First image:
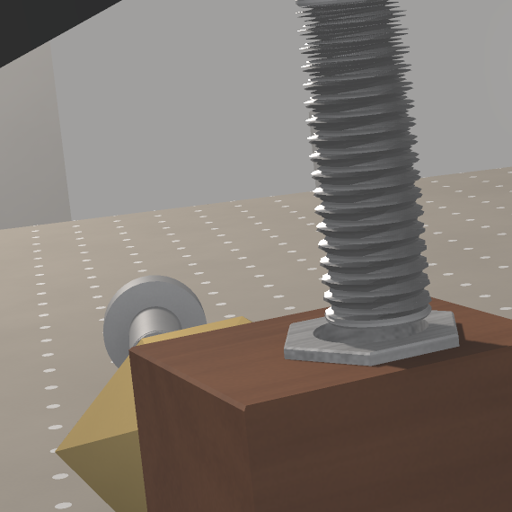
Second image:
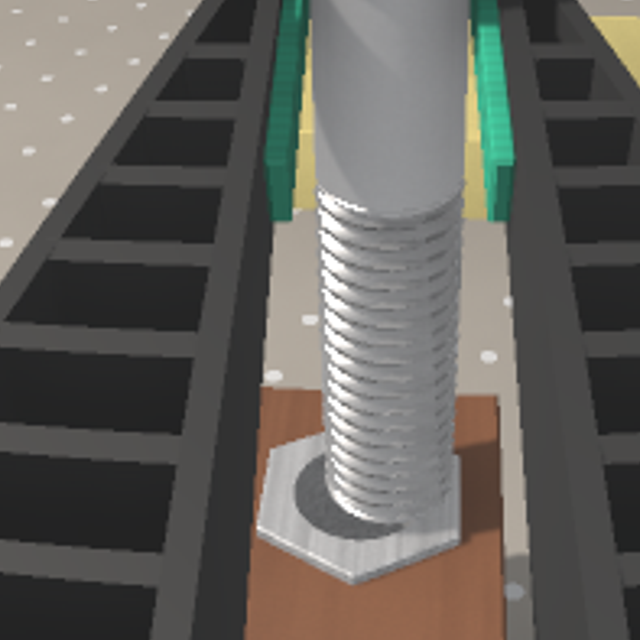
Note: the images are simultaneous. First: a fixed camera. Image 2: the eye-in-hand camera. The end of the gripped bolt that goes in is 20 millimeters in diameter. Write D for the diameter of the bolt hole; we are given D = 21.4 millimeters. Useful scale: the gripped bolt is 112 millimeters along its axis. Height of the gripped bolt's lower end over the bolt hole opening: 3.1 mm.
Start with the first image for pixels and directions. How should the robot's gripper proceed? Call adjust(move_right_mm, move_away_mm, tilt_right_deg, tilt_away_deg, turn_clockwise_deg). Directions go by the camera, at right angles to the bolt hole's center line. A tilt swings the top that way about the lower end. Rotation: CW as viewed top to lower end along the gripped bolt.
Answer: adjust(-1.7, 4.2, 0, 0, 0)
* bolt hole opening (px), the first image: x=370, y=328
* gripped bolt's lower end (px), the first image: x=378, y=316
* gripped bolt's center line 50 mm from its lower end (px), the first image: x=353, y=41
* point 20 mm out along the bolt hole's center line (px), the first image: x=361, y=222
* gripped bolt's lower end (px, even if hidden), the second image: x=389, y=481
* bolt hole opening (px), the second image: x=360, y=490
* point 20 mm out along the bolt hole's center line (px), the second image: x=359, y=401
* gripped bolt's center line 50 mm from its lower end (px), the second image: x=389, y=224
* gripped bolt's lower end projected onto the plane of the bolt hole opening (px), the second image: x=389, y=494
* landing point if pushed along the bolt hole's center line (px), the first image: x=380, y=333
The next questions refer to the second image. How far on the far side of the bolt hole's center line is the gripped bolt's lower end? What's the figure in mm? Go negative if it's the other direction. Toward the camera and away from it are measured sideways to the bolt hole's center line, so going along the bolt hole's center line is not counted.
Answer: -1
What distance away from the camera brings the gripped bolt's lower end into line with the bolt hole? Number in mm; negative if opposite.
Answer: 1
